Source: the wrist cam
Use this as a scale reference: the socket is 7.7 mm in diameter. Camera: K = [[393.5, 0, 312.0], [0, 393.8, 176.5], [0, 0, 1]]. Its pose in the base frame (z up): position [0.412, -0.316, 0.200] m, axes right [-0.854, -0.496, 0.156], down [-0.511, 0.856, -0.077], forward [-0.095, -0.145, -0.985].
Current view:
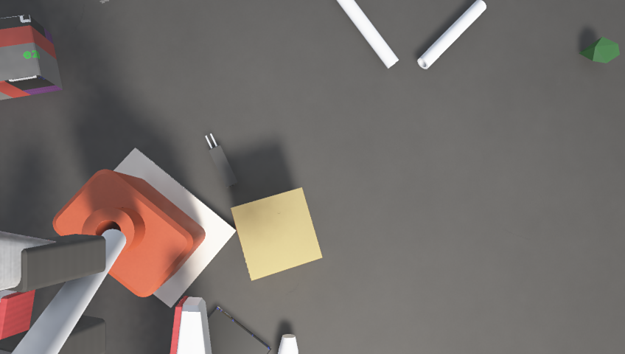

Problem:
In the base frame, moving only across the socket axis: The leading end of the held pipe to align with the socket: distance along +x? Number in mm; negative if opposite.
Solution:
5.0

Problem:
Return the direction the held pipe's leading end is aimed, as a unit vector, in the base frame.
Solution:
[0.20, -0.37, -0.91]

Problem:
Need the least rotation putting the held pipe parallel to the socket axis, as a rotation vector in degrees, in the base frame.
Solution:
[22, 12, 0]

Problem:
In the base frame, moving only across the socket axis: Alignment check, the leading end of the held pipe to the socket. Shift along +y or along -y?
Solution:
+y

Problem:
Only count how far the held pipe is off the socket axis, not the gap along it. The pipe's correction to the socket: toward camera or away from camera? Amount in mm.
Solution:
Away from camera, 4.4 mm.

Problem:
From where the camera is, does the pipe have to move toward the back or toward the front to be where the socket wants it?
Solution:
back

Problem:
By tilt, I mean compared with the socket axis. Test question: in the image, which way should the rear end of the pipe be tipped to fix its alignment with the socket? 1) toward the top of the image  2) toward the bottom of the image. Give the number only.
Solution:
1

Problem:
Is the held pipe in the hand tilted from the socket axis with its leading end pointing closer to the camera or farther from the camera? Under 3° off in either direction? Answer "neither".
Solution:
Closer

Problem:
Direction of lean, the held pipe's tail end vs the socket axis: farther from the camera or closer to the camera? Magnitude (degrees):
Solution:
Farther, 6°

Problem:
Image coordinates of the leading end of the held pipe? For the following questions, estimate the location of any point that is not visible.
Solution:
[113, 239]

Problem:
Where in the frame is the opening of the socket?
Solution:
[108, 232]

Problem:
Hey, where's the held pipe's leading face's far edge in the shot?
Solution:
[101, 241]

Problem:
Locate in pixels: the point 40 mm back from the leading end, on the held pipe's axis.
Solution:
[48, 334]

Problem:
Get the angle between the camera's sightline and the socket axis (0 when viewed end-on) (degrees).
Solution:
19°

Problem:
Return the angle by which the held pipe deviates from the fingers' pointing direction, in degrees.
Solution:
35°

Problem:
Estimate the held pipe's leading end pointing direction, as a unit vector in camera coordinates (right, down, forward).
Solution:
[-0.13, -0.35, 0.93]

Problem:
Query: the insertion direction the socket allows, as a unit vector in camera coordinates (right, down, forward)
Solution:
[-0.16, 0.08, 0.98]

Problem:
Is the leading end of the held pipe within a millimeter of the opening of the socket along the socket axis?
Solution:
No

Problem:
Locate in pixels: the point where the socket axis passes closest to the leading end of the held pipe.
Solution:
[97, 234]

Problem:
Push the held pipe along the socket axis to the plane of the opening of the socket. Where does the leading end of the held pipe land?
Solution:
[123, 237]

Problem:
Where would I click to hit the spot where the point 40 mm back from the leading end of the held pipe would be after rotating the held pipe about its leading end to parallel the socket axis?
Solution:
[46, 255]

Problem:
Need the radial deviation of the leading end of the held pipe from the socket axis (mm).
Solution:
5.1 mm
